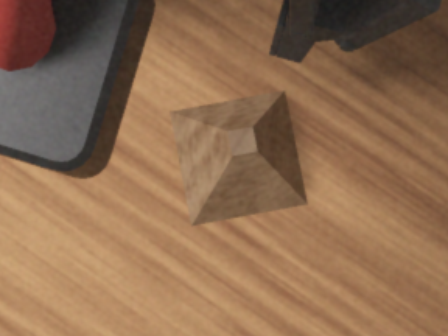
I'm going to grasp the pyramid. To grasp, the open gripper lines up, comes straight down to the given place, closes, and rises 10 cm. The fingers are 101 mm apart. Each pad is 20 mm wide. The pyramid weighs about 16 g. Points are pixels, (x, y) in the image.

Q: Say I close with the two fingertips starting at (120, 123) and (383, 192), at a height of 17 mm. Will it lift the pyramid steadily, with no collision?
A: No
